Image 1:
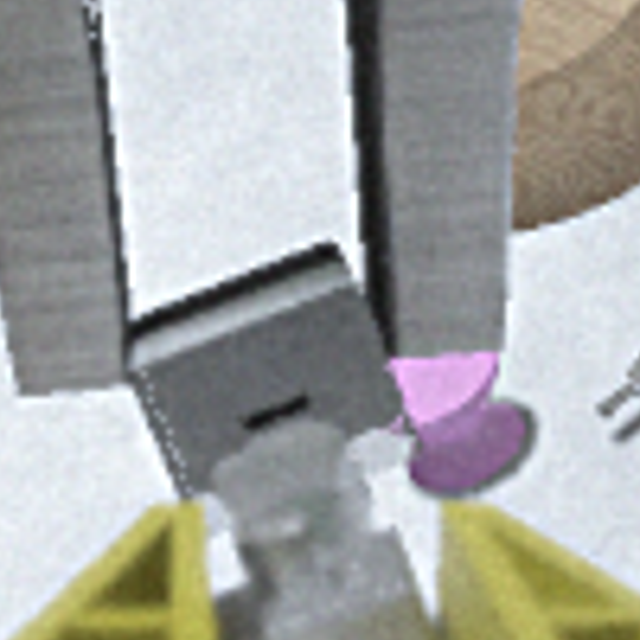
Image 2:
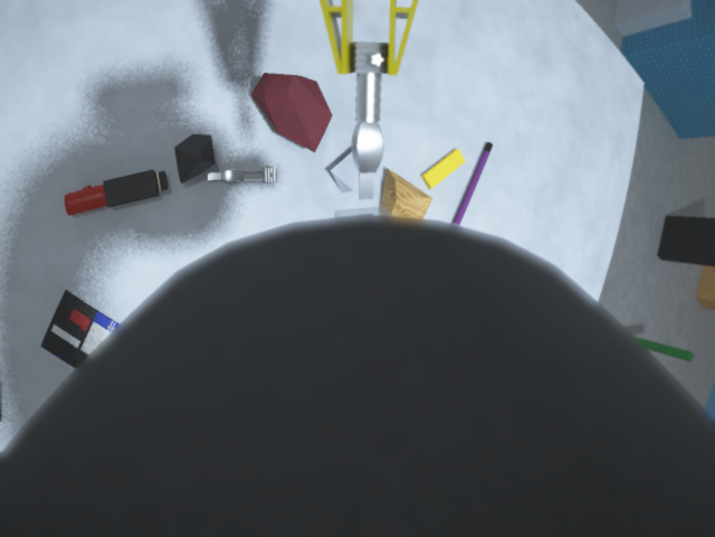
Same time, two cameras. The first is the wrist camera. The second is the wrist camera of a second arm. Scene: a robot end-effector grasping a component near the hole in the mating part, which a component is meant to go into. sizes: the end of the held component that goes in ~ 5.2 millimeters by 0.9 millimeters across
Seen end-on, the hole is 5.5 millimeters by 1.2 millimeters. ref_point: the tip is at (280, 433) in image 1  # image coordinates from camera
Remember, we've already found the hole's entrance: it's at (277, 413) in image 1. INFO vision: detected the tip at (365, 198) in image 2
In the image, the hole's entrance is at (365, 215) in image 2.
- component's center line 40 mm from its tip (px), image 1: (317, 613)
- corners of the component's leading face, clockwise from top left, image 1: (246, 440), (311, 415), (315, 425), (250, 450)
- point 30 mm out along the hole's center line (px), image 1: (301, 526)
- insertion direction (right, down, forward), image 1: [0.01, -0.34, 0.94]
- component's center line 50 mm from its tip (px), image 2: (369, 51)
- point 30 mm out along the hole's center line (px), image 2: (367, 130)
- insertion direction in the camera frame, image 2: [-0.02, 0.88, 0.48]
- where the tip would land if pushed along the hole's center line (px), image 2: (365, 215)
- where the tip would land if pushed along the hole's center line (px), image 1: (276, 413)

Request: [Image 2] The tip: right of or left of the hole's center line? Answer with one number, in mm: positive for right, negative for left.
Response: 0.0

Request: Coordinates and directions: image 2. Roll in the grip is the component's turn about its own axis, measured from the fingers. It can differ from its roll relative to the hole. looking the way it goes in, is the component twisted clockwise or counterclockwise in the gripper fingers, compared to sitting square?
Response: counterclockwise

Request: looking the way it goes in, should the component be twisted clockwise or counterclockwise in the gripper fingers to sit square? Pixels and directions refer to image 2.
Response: clockwise

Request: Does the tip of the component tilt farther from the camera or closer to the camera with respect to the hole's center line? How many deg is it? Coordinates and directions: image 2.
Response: 0.0°

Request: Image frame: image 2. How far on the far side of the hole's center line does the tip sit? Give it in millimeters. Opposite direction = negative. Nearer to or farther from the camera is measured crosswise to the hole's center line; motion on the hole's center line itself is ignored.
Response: 0.0

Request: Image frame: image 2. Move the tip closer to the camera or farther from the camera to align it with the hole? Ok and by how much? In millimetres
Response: 0.0 mm

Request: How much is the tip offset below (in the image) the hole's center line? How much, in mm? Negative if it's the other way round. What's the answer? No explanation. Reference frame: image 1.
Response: 0.0

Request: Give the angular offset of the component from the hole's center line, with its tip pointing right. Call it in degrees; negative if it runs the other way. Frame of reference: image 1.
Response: +0.1
